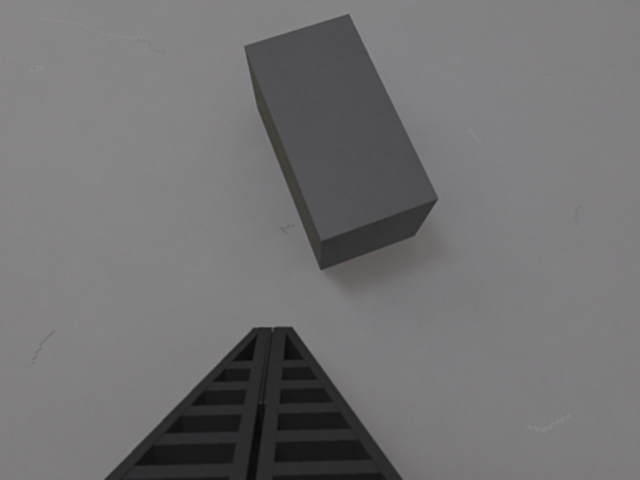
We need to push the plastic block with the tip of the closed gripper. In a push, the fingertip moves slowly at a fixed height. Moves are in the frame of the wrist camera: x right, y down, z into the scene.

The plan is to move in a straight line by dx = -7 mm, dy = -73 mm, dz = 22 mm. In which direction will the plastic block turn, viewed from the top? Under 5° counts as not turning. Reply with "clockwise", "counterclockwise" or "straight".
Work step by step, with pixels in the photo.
The push goes from [274, 350] to [258, 77].
In the photo, it goes mostly up.
The center of mass is at [334, 146].
The push's line passes left of the center of mass.
Pushing up, left of the center of mass, turns it clockwise.
Answer: clockwise

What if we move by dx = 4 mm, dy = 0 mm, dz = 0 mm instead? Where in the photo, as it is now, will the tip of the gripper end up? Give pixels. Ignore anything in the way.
[289, 350]
